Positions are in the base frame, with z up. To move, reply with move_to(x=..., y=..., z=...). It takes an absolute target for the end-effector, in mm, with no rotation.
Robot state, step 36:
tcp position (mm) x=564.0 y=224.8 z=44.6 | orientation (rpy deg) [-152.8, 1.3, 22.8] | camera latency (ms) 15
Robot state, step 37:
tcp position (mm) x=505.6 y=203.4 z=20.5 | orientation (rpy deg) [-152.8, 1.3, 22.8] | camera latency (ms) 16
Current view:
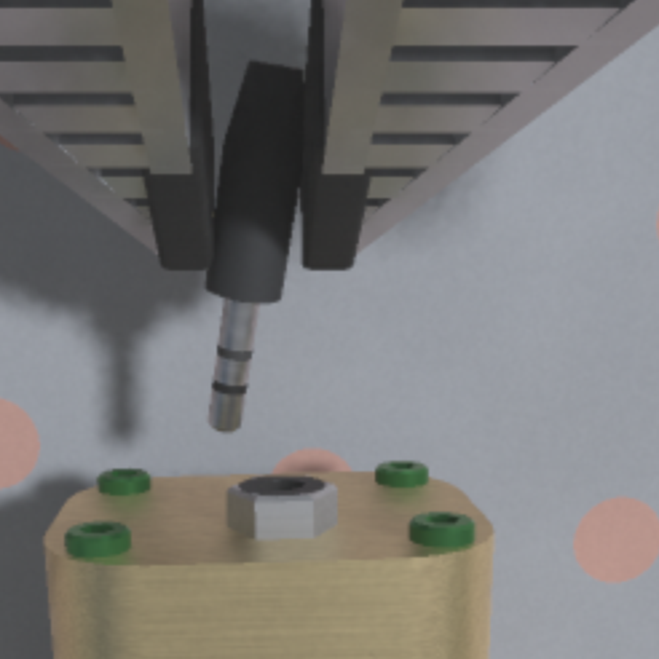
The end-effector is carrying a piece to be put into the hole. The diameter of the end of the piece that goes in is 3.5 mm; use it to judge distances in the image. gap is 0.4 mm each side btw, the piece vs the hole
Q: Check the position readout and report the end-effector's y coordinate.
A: 203.4 mm

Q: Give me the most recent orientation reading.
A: [-152.8, 1.3, 22.8]

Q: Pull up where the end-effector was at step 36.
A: x=564.0 y=224.8 z=44.6
